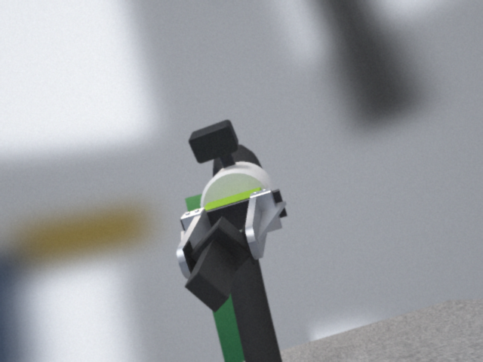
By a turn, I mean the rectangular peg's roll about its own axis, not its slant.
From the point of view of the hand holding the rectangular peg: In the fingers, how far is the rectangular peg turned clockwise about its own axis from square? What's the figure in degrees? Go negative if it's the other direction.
31

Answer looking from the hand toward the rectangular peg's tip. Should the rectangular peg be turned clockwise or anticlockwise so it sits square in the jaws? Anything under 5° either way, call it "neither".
anticlockwise

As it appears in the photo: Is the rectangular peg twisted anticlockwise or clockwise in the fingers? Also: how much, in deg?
31° anticlockwise

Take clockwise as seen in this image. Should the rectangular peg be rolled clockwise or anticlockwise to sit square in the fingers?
clockwise
